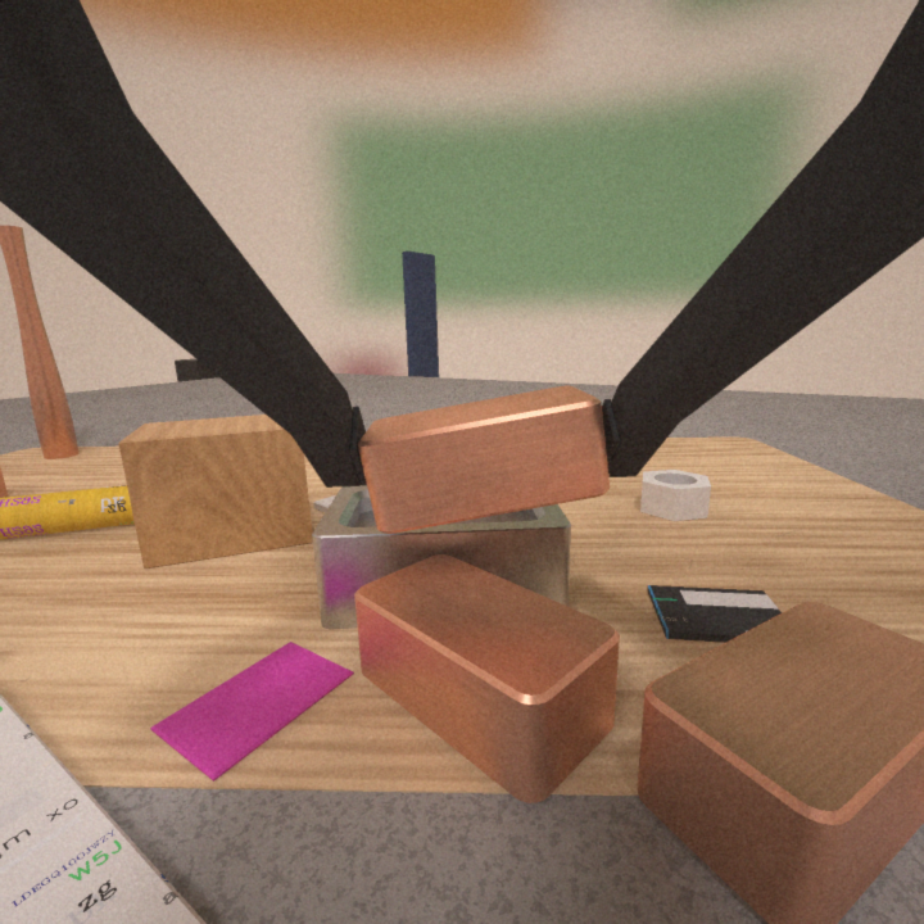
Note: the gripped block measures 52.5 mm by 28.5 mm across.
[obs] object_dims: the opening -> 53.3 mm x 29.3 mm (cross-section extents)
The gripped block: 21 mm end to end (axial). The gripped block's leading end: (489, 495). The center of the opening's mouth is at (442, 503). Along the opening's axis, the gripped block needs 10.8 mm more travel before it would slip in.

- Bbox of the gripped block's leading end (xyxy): [380, 463, 609, 535]
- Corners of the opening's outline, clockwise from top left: (359, 491), (524, 485), (540, 517), (343, 525)
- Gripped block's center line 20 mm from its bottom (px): (475, 415)
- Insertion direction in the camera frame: [0.02, 0.97, 0.26]
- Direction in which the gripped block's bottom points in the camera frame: [0.17, 0.95, 0.26]
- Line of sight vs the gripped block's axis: 71 deg
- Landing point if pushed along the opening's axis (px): (489, 537)
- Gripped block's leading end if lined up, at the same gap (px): (441, 468)
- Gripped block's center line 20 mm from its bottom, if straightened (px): (488, 414)
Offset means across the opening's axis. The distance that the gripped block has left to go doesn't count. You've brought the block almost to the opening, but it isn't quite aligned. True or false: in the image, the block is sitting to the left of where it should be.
False
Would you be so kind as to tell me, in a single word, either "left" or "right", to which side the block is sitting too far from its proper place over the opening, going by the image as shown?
right
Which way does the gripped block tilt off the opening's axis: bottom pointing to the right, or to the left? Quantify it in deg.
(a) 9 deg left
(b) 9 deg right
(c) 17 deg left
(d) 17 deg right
b
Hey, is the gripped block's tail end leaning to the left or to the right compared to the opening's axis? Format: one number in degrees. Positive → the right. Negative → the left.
-9
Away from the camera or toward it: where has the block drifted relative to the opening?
Toward it
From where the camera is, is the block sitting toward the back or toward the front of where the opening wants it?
front
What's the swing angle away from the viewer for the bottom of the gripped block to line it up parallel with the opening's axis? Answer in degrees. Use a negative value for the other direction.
0
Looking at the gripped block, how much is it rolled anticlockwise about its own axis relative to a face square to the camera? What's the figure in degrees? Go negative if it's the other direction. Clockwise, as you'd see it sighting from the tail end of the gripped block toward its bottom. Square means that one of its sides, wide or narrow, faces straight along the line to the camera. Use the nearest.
2
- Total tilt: 9 deg
